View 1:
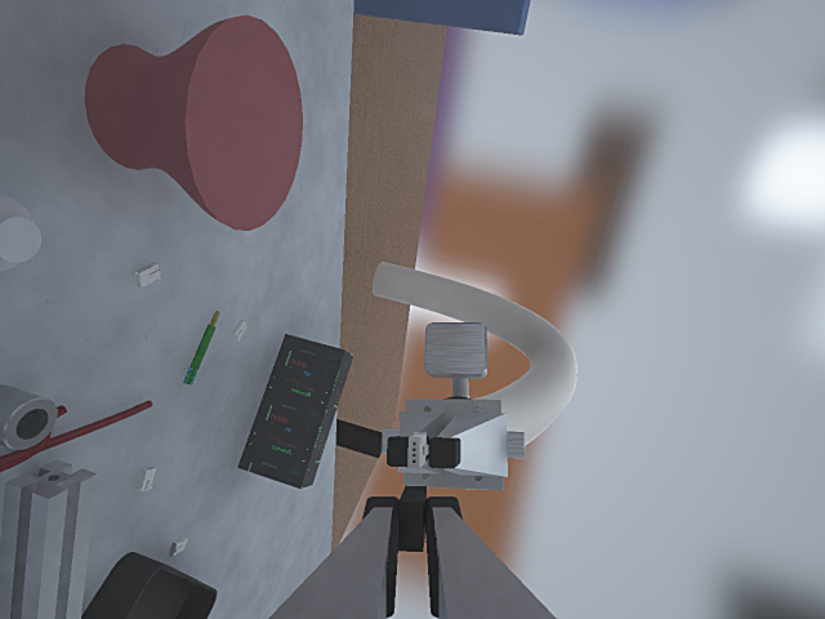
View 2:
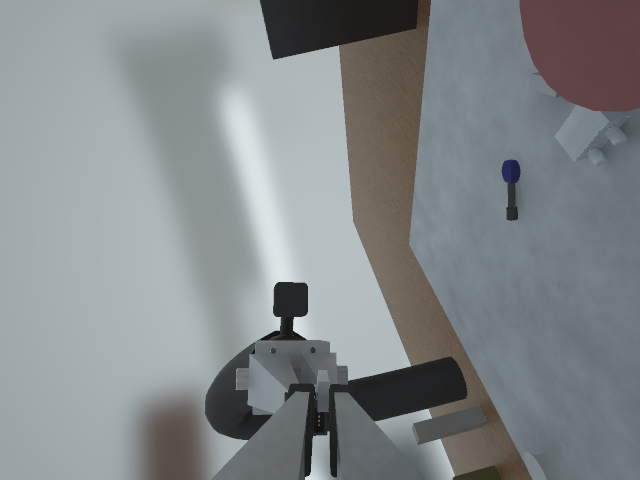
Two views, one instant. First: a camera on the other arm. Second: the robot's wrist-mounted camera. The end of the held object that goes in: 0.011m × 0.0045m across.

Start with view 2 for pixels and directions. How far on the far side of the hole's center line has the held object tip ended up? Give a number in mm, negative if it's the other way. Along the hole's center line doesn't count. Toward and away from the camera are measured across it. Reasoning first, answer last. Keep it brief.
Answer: View 2: tip at (322, 381), hole at (319, 420)
View 1: tip at (414, 452), hole at (415, 507)
Let g be the gap along the axis, d the offset away from view 2's camera, and s the offset to the right in view 2
s ≈ 5.8 mm
In view 2 it looks -15.1 mm out along the axis: 0.41 g + 0.91 d - 0.03 s = -15.1
In view 1 it looks 17.3 mm out along the axis: 0.23 g - 0.97 d = 17.3
Solving: g = 2.1 mm, d = -17.3 mm
Answer: -17.3

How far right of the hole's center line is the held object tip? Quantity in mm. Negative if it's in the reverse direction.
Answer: +5.8

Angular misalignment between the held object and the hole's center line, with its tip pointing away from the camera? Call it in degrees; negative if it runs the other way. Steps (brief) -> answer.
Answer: Tip at (322, 381)
10 mm back along its center line: (323, 390)
If it were straight, that would be at (324, 389)
The difference has a component of 0.2 px farther from the camera
At about 2.32 px/mm, that's 0.2 / 2.32 = 0.1 mm
Its tail end leans asin(0.1 / 10) = 1° that way, so its tip points closer to the camera
Answer: -1

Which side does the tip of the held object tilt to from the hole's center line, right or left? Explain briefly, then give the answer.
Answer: Tip at (322, 381)
10 mm back along its center line: (323, 390)
If it were straight, that would be at (324, 389)
The difference has a component of 1.8 px left
At about 2.3 px/mm, that's 1.8 / 2.3 = 0.8 mm
Its tail end leans asin(0.8 / 10) = 5° that way, so its tip points right
Answer: right
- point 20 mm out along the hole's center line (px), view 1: (419, 494)
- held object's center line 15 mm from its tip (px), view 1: (419, 448)
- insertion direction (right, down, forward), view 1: [-0.07, -0.19, -0.98]
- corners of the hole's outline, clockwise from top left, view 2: (314, 407), (324, 407), (324, 432), (314, 432)
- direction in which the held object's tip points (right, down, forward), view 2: [-0.02, 0.04, 1.00]
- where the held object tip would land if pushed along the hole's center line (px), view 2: (322, 380)
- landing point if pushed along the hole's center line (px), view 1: (413, 453)
